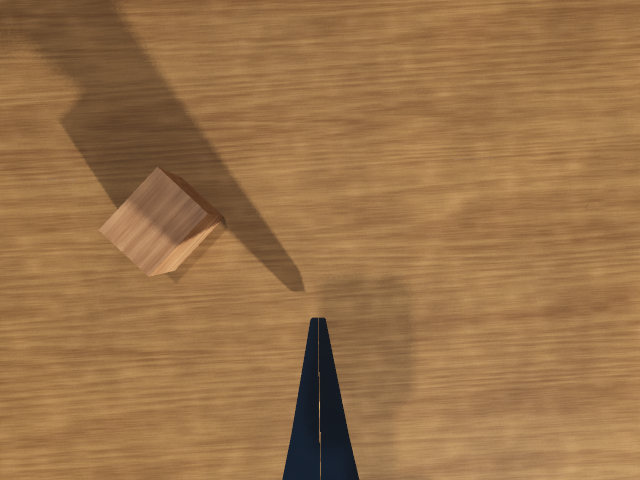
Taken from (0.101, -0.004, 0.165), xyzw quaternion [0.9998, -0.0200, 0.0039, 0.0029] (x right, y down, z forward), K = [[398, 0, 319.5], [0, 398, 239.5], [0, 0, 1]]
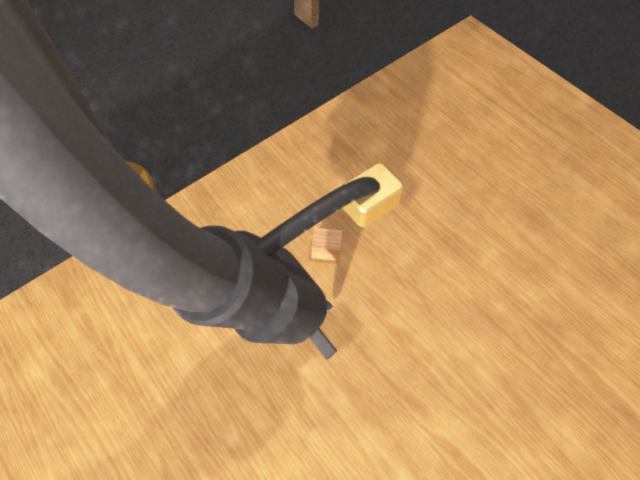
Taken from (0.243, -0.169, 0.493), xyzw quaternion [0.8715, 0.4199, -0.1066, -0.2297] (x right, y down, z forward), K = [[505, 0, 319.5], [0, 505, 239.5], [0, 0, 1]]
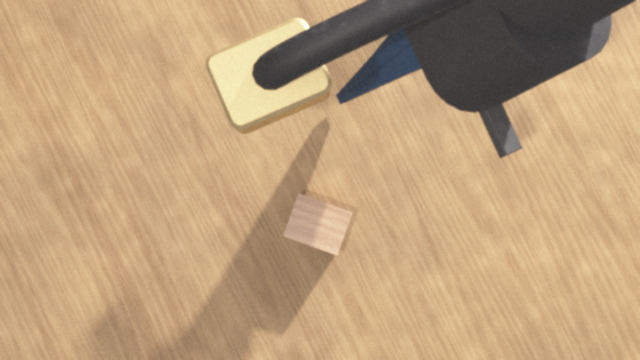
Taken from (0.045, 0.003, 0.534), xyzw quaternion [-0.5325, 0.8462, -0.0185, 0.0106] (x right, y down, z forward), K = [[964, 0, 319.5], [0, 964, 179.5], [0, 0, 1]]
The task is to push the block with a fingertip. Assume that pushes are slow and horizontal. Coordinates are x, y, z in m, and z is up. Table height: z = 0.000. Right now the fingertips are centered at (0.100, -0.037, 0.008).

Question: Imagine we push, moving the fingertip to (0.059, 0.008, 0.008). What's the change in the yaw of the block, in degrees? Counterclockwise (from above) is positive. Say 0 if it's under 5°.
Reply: 16

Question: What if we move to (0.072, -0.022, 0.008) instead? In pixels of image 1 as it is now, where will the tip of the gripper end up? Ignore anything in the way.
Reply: (243, 286)

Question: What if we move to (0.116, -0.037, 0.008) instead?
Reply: (358, 320)
